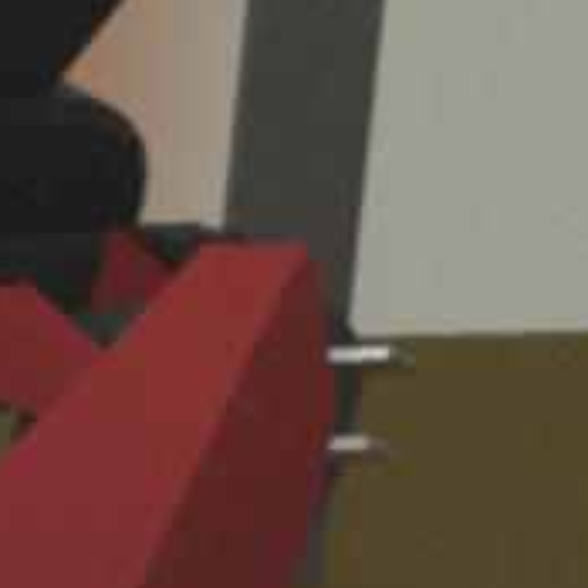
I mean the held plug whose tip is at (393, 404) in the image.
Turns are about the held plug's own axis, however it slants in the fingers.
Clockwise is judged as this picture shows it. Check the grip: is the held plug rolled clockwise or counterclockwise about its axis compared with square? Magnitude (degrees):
Clockwise, 24°
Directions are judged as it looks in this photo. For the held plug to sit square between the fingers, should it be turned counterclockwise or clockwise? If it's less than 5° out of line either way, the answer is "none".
Counterclockwise
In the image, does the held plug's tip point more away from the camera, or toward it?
Toward
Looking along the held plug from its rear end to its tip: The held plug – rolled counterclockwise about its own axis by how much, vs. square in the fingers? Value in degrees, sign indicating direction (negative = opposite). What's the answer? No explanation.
24
